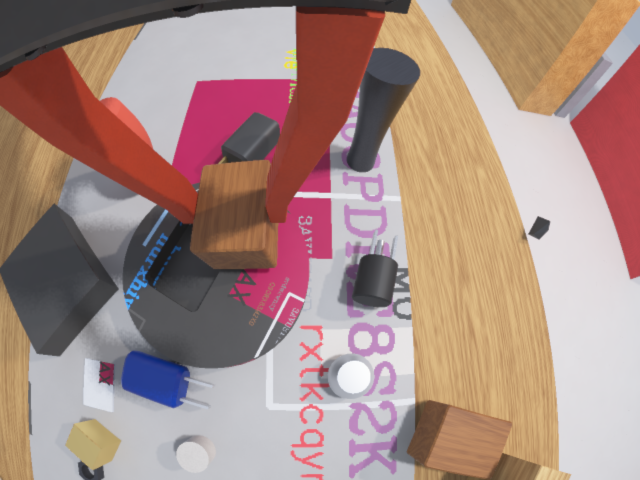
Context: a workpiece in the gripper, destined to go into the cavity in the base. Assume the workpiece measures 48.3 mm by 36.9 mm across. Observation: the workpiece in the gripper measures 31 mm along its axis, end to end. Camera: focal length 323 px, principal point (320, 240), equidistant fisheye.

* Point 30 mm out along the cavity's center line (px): (172, 240)
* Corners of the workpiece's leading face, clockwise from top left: (221, 193), (278, 189), (275, 266), (213, 268)
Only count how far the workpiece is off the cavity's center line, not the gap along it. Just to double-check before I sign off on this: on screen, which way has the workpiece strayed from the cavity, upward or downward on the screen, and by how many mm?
Upward, 17.5 mm
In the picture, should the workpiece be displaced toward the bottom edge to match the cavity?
Yes
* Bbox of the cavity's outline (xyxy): [142, 209, 240, 314]
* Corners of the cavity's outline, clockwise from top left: (186, 209), (240, 237), (195, 314), (142, 280)
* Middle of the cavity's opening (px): (189, 259)
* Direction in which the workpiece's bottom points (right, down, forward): [0.06, 0.35, 0.93]
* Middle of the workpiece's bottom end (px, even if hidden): (246, 227)
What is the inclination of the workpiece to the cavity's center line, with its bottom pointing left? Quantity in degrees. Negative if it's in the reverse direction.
-8
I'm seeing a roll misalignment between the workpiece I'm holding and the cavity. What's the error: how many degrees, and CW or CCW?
27° CCW
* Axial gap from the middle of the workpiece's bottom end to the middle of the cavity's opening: 7.3 mm
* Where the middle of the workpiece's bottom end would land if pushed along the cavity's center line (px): (248, 232)
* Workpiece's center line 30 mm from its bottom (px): (230, 203)
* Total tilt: 8 degrees
